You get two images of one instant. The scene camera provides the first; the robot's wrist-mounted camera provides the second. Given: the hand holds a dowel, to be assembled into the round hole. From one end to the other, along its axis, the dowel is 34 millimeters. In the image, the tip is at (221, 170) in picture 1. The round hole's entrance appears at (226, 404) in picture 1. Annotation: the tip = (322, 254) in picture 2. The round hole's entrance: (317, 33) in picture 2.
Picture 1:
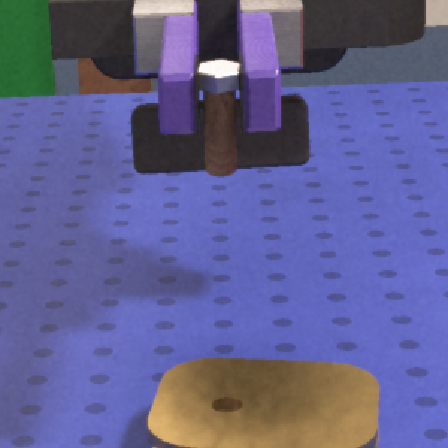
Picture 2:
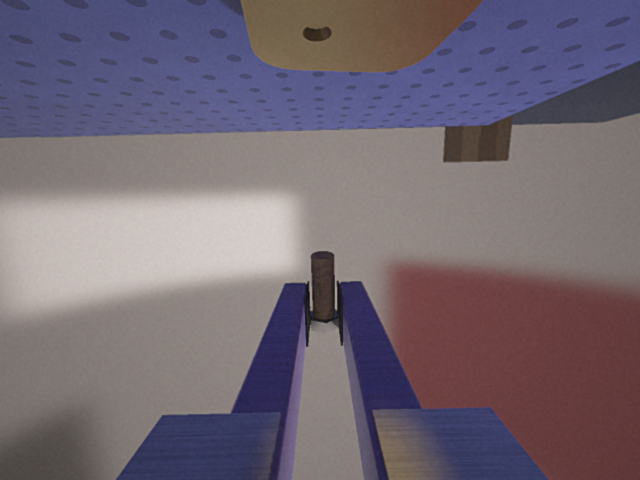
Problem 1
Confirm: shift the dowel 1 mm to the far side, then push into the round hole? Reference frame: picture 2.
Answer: Not yet. Swing the dowel's back end 5° to the near side, pivoting on its tip. Then make that move, and push it straight in.
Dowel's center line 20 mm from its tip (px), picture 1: (219, 111)
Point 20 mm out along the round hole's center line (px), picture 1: (225, 351)
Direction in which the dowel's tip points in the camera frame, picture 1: [0.07, 0.87, 0.49]
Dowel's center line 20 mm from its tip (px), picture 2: (323, 297)
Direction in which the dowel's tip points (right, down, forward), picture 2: [-0.02, -0.96, -0.28]
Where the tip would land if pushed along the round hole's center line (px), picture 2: (317, 32)
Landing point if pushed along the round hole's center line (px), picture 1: (226, 403)
